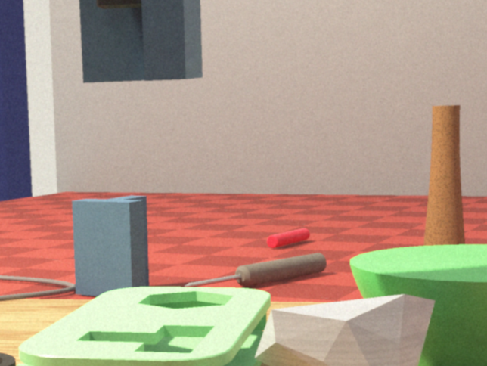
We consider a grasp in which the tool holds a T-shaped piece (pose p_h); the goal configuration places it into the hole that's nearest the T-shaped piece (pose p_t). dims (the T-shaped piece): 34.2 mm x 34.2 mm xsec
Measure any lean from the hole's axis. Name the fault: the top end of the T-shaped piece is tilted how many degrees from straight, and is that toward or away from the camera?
2 degrees toward the camera

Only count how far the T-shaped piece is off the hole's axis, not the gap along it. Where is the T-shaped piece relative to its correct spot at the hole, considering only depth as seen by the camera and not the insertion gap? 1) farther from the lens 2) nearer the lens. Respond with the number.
1

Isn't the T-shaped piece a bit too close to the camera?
No

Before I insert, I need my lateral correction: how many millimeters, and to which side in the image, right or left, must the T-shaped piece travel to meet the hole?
1.9 mm, left
